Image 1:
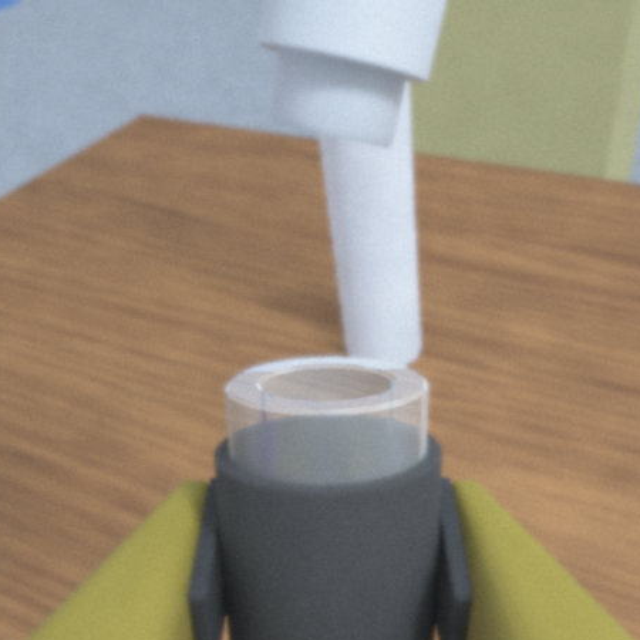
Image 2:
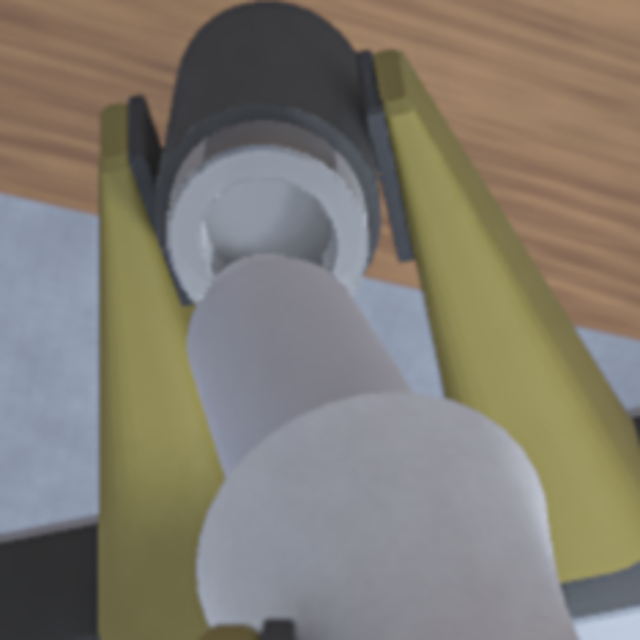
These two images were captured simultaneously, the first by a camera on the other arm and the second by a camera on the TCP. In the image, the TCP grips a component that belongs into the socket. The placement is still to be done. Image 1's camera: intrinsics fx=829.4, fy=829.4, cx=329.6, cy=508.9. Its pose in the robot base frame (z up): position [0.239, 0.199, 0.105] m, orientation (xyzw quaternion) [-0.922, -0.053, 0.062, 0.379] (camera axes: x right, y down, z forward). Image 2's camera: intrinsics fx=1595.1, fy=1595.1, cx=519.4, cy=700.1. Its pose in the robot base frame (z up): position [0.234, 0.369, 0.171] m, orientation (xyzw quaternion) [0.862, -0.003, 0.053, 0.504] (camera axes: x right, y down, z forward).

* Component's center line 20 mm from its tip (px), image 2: x=316, y=426

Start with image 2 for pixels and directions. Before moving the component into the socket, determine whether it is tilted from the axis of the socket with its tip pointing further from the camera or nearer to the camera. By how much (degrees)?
3° further
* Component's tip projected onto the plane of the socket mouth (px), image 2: x=267, y=215
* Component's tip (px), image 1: x=330, y=135
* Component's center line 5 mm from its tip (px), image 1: x=342, y=70
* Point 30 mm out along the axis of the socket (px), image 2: x=261, y=403
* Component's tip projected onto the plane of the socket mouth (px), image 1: x=334, y=372

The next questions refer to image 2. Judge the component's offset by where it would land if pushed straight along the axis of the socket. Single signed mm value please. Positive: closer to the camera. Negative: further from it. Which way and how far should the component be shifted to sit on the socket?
-2.9

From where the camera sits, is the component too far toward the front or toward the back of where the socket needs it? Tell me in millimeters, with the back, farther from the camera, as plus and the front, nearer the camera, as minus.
-2.9 mm
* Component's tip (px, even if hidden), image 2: x=263, y=315
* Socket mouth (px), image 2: x=268, y=245
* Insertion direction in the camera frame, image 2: [-0.11, -0.63, 0.77]

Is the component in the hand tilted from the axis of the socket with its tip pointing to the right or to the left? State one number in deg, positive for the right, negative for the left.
-12

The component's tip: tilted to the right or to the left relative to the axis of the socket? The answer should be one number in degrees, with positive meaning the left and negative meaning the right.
12
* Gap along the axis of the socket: 20.4 mm
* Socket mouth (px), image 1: x=326, y=380
